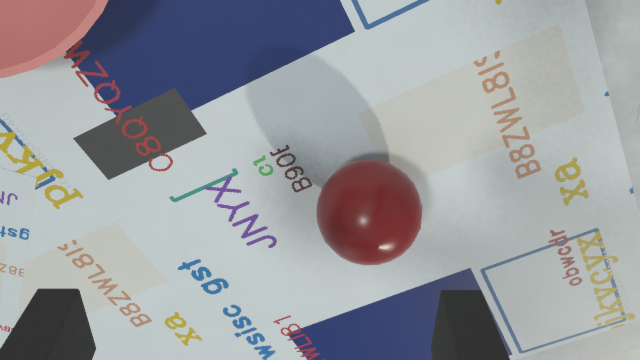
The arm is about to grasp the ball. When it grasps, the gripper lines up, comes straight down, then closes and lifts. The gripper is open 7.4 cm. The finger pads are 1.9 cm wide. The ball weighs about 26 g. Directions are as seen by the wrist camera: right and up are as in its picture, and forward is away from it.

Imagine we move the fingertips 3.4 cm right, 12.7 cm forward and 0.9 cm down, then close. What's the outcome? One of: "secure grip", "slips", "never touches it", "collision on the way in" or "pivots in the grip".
slips

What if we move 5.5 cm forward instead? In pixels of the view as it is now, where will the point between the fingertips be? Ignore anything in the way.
[279, 278]

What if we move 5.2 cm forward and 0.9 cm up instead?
[279, 251]

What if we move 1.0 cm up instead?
[262, 274]

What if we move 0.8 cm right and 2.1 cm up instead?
[300, 222]

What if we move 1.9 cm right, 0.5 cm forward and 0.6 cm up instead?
[349, 289]

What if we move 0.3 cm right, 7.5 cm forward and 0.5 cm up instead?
[291, 254]
